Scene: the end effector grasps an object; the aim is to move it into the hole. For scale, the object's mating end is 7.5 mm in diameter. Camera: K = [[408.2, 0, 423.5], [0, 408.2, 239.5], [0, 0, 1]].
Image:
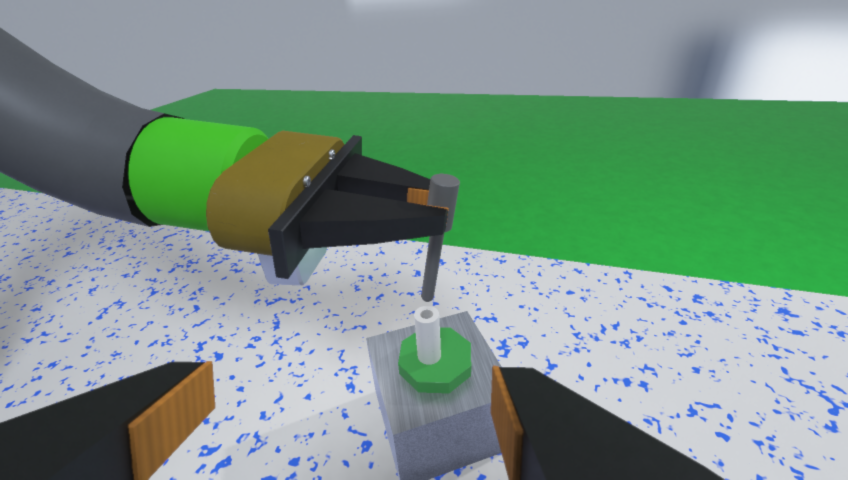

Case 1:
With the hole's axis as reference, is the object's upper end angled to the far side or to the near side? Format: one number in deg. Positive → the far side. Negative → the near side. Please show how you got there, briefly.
If it were straight, the object would be seen about 49° from end-on
It's seen about 49° from end-on
Its upper end leans 49 - 49 = 0°
=> 0

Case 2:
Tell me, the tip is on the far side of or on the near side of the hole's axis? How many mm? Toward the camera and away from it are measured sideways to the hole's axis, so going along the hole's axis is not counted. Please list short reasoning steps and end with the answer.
Tip at [426, 300], hole at [426, 314]
Gap along the axis ≈ 8.3 mm
Pushed straight in, it lands at [427, 311]
Its miss has a component of 3.0 px to the far side
Scale that way ≈ 1.17 px/mm
Offset = 3.0 / 1.17 = 2.6 mm
=> 2.6 mm to the far side

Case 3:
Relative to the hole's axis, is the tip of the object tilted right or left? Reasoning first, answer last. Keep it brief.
Tip at [426, 300]
50 mm back along its center line: [438, 226]
If it were straight, that would be at [422, 225]
The difference has a component of 16.0 px right
At about 1.95 px/mm, that's 16.0 / 1.95 = 8.2 mm
Its upper end leans asin(8.2 / 50) = 9° that way, so its tip points left
=> Left
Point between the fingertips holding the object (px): [448, 210]
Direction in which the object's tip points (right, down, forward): [-0.11, 0.84, 0.54]
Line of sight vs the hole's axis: 47°
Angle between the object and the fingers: 92°
